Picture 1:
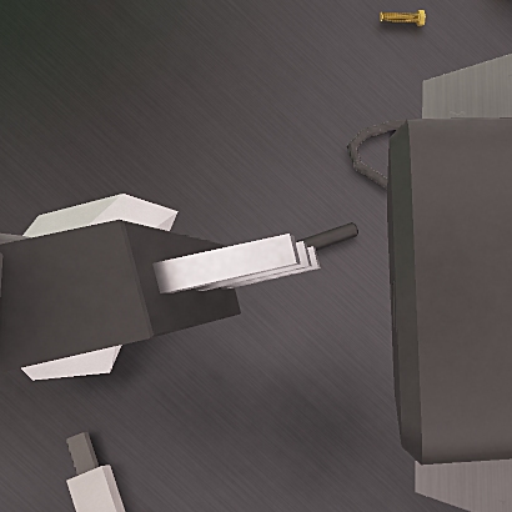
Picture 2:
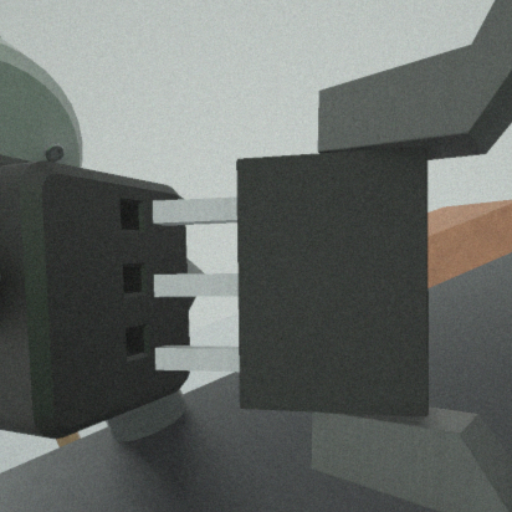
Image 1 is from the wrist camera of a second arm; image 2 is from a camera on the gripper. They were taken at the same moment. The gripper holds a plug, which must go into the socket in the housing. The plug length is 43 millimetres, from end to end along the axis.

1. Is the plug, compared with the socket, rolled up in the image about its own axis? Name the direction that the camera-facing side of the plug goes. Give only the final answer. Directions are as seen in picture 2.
yes
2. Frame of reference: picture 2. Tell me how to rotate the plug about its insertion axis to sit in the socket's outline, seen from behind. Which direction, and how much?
Counterclockwise, 3 degrees
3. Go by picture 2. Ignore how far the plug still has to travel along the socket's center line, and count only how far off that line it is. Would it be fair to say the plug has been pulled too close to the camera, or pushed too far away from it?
pulled
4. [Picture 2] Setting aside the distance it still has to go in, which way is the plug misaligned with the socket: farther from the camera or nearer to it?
Nearer
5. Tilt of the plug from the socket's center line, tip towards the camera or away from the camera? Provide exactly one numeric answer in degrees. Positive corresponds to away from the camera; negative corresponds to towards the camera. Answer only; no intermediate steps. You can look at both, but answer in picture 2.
-11
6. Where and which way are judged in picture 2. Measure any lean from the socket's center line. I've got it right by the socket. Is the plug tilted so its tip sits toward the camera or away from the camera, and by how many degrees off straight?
Tip toward the camera, 11°
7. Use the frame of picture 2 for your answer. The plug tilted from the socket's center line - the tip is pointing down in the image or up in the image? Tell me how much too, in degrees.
down, 1°
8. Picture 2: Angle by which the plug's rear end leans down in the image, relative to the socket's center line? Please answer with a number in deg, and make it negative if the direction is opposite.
-1
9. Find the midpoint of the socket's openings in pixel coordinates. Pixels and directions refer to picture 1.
[393, 305]
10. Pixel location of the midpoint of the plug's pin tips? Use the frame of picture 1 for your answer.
[307, 254]
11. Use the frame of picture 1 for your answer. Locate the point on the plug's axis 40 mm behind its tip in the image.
[22, 317]
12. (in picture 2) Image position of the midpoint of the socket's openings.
[135, 280]
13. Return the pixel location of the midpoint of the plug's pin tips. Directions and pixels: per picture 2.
[159, 285]
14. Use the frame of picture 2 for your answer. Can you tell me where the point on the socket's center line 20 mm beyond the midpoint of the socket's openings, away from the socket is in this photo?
[225, 280]
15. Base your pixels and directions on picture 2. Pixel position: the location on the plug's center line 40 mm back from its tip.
[403, 282]
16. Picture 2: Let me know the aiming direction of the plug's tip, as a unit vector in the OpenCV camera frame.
[-0.98, 0.01, 0.21]
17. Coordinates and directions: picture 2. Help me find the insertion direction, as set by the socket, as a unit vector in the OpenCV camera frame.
[-0.92, -0.02, 0.38]
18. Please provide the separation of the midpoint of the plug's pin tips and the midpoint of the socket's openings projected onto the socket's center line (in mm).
12.1 mm
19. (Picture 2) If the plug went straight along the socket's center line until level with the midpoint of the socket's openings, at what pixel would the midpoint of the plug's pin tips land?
[103, 285]
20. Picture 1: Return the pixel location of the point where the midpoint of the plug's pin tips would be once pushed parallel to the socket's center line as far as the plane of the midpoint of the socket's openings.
[391, 251]
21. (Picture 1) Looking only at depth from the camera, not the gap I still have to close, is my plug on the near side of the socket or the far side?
It's on the far side.
